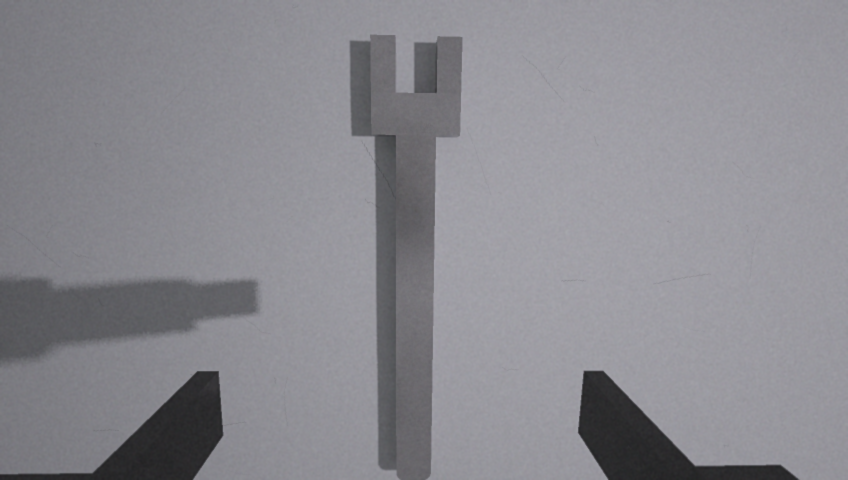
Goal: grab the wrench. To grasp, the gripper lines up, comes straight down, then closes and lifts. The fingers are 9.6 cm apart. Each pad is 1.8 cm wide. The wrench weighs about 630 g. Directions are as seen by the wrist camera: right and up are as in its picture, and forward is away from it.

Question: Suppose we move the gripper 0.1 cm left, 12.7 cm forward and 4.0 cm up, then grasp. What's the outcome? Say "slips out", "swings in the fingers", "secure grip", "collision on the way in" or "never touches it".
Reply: secure grip

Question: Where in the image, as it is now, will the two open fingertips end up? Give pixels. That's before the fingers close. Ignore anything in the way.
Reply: (329, 244) and (495, 246)
